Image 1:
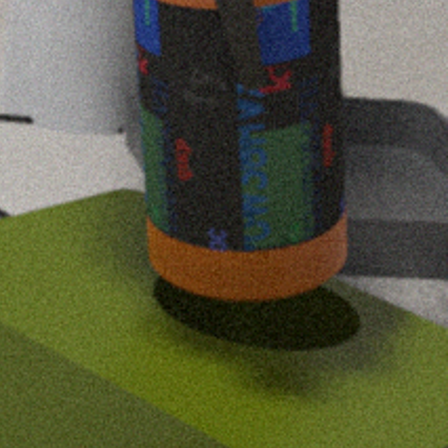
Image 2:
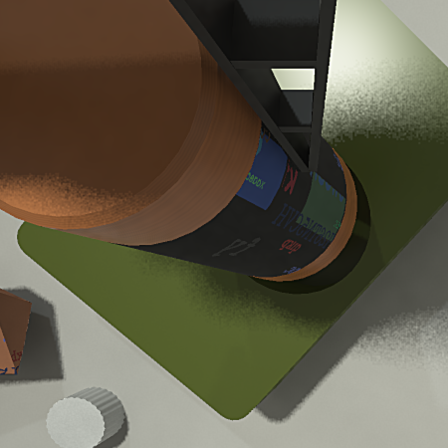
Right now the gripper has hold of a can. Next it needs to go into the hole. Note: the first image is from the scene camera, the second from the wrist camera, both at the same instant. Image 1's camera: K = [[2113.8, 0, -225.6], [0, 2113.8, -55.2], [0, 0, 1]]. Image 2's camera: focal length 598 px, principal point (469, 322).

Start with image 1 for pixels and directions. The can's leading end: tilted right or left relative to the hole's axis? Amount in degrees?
right, 9°

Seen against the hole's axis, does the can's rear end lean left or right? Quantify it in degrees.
left, 9°

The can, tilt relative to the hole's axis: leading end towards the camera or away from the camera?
away

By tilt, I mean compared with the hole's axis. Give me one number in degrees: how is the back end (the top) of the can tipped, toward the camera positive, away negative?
+7°

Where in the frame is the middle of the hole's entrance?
(255, 304)

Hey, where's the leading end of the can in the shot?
(247, 257)

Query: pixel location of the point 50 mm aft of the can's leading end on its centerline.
(239, 96)

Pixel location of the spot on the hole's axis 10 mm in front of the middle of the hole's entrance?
(260, 272)

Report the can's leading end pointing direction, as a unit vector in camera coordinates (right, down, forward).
[0.12, 0.94, 0.33]

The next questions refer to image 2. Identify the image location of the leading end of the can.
(284, 206)

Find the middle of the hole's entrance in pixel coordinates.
(295, 219)

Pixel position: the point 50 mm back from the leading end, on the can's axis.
(219, 168)

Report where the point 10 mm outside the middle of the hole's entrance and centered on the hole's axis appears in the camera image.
(288, 218)

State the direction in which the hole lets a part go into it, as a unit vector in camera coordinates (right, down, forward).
[-0.05, -0.16, 0.99]

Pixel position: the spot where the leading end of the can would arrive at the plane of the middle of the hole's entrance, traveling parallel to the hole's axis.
(293, 207)

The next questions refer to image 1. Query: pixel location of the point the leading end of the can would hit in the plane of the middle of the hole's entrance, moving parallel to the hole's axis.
(240, 303)

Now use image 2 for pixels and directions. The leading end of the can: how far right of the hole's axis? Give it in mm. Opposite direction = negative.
-0.3
